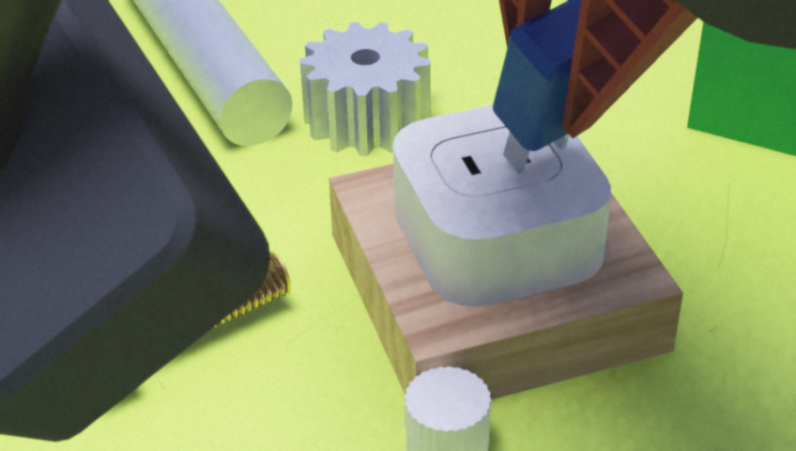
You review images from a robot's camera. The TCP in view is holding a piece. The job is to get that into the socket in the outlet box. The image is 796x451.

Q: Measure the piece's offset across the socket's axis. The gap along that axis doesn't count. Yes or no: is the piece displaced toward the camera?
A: No
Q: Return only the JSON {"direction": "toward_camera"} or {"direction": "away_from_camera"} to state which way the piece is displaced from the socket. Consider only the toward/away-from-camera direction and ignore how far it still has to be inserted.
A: {"direction": "away_from_camera"}
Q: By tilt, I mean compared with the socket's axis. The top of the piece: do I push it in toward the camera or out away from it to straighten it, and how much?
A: Out away from the camera, 19 degrees
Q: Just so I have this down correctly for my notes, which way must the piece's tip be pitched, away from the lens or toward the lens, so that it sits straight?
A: Toward
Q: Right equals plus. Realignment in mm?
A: -9 mm
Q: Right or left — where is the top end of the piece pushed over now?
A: It is pushed over to the right.
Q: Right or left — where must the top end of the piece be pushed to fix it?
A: It must be pushed to the left.
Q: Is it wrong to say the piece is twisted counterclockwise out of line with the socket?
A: No
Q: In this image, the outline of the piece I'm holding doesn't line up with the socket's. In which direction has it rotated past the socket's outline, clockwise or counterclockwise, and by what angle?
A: Counterclockwise, 17°.
